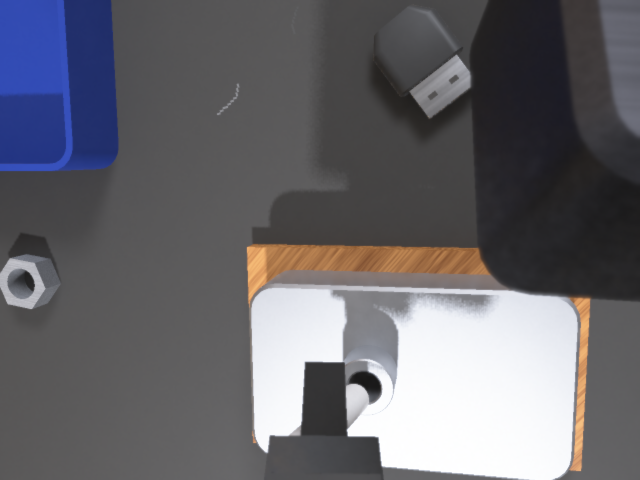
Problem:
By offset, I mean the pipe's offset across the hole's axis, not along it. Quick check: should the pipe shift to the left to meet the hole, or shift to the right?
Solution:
It should shift to the right.
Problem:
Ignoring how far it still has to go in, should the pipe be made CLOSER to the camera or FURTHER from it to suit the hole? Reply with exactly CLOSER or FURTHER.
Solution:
CLOSER
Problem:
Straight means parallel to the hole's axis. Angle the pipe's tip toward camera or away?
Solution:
toward
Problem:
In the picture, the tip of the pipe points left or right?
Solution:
right
